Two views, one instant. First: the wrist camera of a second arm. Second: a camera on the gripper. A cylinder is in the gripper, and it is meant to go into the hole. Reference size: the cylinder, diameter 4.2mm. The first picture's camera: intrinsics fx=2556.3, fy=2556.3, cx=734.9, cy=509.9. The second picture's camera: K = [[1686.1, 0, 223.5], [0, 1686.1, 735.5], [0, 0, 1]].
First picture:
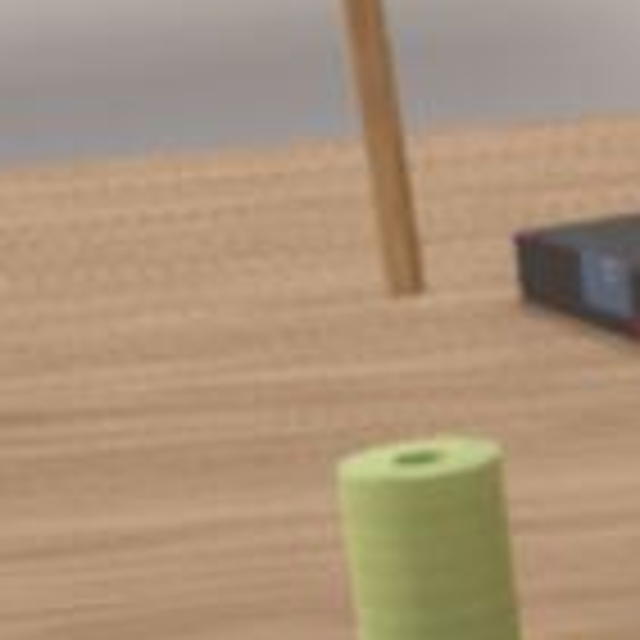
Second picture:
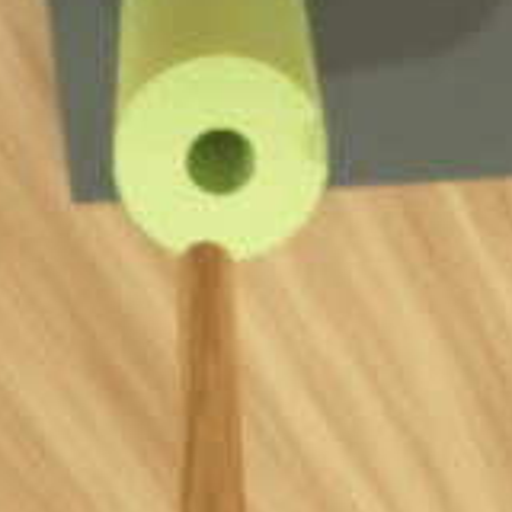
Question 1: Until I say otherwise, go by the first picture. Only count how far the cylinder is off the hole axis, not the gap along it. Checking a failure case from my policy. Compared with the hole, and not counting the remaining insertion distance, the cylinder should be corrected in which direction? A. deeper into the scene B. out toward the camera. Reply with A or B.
B
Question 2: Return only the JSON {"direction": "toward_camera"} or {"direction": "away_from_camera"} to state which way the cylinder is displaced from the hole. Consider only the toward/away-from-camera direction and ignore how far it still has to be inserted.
{"direction": "away_from_camera"}
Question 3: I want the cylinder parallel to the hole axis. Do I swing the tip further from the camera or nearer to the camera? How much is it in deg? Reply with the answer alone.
1 deg further
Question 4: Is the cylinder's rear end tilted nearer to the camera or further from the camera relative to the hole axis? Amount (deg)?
1 deg further
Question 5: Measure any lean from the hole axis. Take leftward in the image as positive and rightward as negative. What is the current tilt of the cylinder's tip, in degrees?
-2°
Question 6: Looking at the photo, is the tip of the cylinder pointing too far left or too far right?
It's pointing too far right.
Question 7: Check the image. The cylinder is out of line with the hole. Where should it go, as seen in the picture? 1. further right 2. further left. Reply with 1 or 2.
2
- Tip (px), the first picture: (406,295)
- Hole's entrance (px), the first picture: (419,458)
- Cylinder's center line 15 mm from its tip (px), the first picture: (384,152)
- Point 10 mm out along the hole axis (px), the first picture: (407,366)
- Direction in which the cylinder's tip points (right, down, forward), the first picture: [0.12, 0.96, 0.24]
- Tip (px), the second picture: (205,266)
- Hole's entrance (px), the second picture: (220,162)
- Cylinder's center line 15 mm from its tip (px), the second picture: (208,380)
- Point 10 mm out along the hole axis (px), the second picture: (223,218)
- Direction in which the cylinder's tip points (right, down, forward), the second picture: [-0.02, -0.71, 0.70]
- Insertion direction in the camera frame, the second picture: [-0.02, -0.69, 0.73]
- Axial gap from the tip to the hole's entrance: 17.4 mm
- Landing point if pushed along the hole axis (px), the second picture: (202,163)
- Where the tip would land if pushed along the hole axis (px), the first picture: (426,454)
